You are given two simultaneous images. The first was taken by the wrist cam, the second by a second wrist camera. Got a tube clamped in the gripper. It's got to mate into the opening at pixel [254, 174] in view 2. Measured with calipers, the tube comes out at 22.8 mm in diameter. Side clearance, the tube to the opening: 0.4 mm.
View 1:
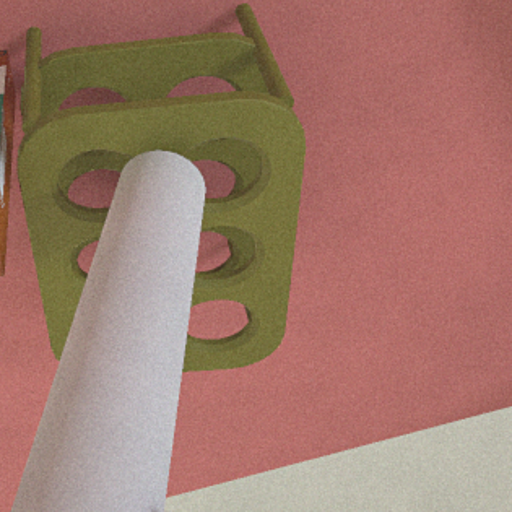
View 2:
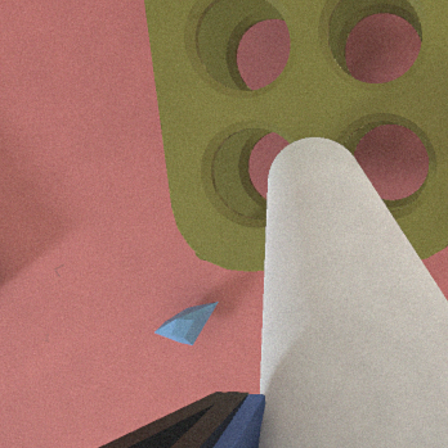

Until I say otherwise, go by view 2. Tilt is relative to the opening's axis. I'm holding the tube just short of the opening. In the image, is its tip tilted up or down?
Up

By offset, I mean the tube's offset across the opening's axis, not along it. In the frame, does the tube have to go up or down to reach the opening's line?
It has to go up in the frame.

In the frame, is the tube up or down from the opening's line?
It's down from the line in the frame.

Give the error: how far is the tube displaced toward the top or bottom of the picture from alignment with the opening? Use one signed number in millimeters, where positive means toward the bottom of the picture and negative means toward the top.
+1.7 mm

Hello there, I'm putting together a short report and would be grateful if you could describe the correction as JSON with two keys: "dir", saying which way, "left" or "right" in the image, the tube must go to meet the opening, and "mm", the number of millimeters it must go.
{"dir": "left", "mm": 16.3}

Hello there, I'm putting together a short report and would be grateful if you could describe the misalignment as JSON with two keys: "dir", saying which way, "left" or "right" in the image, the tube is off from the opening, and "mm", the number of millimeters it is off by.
{"dir": "right", "mm": 16.3}

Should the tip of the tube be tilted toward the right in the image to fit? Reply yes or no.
yes
